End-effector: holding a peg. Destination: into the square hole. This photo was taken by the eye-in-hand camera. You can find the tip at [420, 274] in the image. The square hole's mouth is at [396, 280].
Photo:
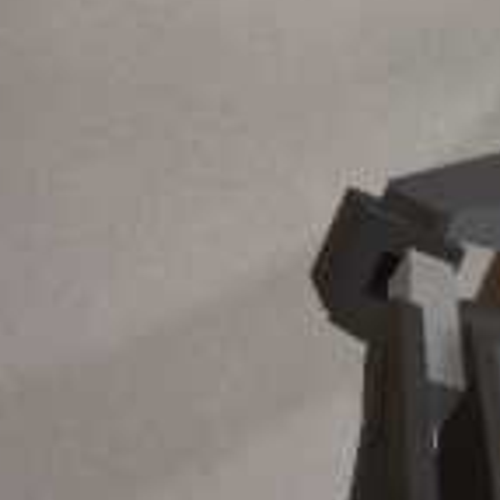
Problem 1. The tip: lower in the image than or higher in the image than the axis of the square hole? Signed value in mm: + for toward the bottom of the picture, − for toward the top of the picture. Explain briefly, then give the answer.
Tip at [420, 274], square hole at [396, 280]
Gap along the axis ≈ 12.3 mm
Pushed straight in, it lands at [405, 255]
Its miss has a component of 24.7 px toward the top of the picture
Scale that way ≈ 5.95 px/mm
Offset = 24.7 / 5.95 = 4.2 mm
Answer: -4.2
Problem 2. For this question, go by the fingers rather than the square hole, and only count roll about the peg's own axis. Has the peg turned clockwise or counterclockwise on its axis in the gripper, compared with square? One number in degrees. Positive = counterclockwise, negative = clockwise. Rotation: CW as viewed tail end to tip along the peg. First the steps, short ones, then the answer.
Across its tip, its midline runs from [398, 266] to [442, 283]
Square in the fingers, that would run from [398, 266] to [442, 283]
So it's rolled about 0°
Answer: 0
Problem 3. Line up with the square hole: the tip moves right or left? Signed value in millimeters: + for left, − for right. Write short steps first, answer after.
Tip at [420, 274], square hole at [396, 280]
Gap along the axis ≈ 12.3 mm
Pushed straight in, it lands at [405, 255]
Its miss has a component of 9.3 px right
Scale that way ≈ 6.12 px/mm
Offset = 9.3 / 6.12 = 1.5 mm
Answer: +1.5
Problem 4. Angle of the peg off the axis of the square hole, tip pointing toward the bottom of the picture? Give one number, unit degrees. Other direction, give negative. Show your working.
Tip at [420, 274]
10 mm back along its center line: [422, 314]
If it were straight, that would be at [434, 292]
The difference has a component of 22.7 px toward the bottom of the picture
At about 6.63 px/mm, that's 22.7 / 6.63 = 3.4 mm
Its tail end leans asin(3.4 / 10) = 20° that way, so its tip points toward the top of the picture
Answer: -20
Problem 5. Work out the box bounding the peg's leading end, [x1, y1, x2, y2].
[387, 248, 453, 300]
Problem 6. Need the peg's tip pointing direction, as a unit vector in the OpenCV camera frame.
[0.01, -0.34, 0.94]
